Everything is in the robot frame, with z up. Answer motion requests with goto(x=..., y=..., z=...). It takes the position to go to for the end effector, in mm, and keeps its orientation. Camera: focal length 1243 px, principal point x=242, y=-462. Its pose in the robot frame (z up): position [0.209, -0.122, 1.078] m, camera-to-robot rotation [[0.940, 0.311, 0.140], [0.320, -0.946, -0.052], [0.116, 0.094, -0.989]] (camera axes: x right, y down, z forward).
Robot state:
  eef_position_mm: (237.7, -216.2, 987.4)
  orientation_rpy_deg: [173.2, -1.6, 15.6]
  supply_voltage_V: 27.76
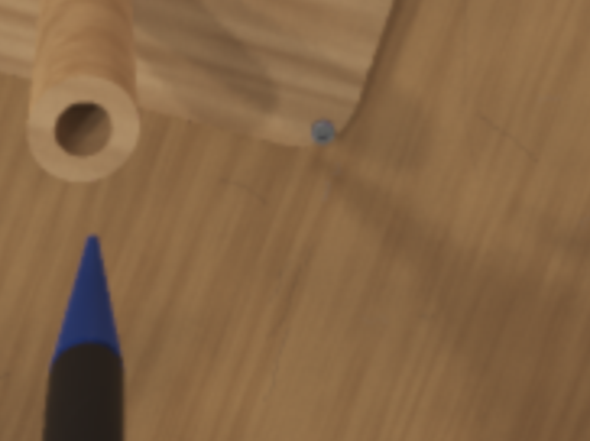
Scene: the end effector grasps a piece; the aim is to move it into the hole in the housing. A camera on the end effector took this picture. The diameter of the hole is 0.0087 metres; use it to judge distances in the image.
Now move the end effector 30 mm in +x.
goto(x=267.7, y=-216.2, z=987.4)

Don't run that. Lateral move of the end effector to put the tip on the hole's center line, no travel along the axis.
goto(x=236.1, y=-215.8, z=987.4)
